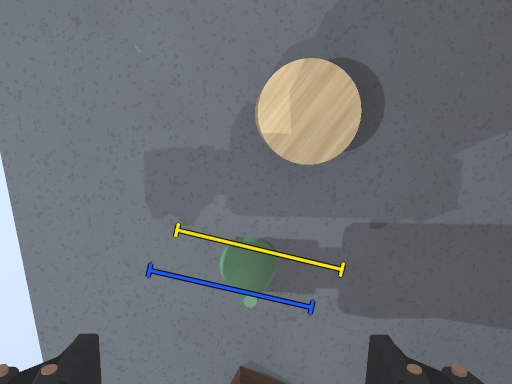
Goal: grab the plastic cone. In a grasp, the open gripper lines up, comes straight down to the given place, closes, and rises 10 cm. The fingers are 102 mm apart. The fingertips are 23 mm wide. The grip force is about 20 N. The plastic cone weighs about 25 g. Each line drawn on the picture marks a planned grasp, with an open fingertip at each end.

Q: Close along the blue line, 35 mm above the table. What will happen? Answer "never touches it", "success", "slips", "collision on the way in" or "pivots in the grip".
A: success
